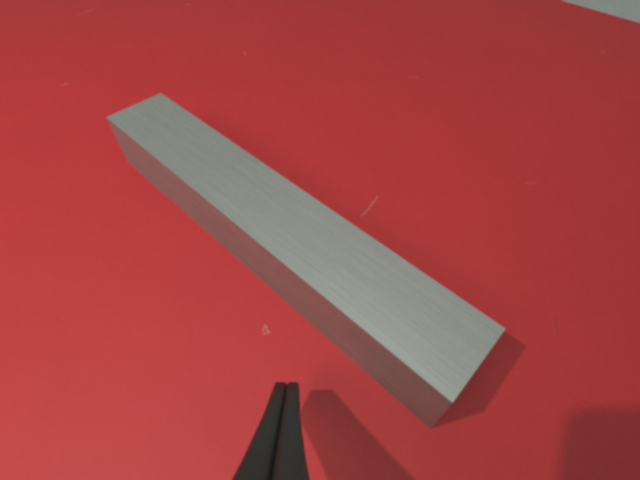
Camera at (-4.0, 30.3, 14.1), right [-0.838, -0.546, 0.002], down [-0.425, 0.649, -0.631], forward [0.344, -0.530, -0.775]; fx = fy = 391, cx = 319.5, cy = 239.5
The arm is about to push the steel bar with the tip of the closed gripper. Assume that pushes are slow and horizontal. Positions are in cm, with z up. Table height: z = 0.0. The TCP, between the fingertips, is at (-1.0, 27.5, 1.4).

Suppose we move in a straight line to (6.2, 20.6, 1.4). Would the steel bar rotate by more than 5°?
No
